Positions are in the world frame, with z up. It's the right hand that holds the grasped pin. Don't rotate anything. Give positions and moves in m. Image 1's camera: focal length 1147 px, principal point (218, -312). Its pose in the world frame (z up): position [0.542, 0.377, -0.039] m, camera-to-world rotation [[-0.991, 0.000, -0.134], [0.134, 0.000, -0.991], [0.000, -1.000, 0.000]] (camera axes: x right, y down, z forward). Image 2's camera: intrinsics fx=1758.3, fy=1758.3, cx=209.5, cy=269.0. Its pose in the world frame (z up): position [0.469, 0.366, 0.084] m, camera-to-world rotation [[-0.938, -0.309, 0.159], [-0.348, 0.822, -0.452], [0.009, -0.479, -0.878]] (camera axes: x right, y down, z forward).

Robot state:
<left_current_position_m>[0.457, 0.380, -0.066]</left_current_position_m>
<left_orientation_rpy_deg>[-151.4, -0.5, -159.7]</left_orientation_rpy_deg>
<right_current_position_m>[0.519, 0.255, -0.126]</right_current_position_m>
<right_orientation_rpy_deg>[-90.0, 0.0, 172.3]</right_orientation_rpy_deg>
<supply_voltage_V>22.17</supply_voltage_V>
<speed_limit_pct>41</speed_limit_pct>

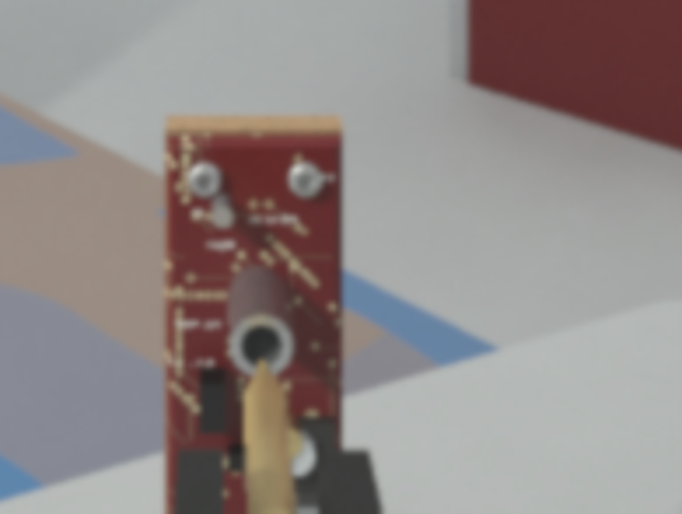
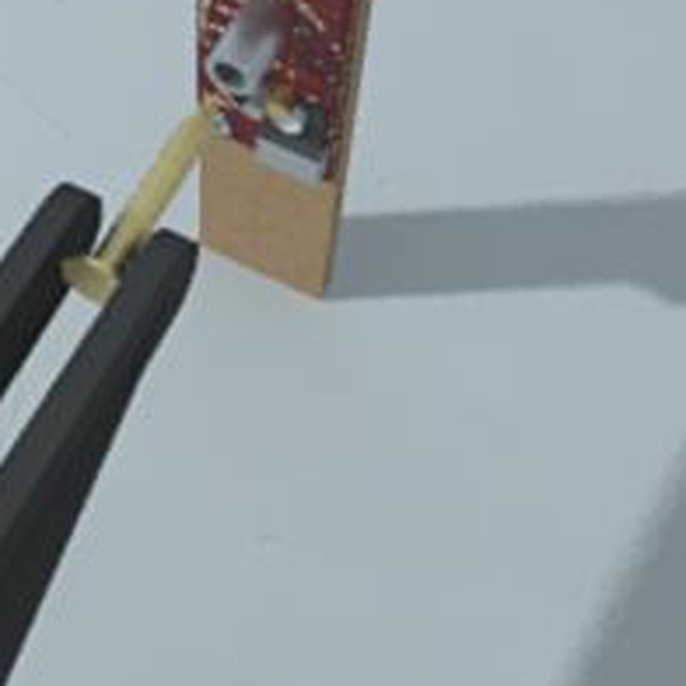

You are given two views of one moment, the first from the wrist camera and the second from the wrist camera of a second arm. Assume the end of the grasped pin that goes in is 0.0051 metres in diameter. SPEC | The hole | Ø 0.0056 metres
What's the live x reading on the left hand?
0.457 m

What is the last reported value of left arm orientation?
[-151.4, -0.5, -159.7]

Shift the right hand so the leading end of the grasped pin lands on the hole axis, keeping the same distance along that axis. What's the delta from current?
[0.000, 0.000, 0.000]
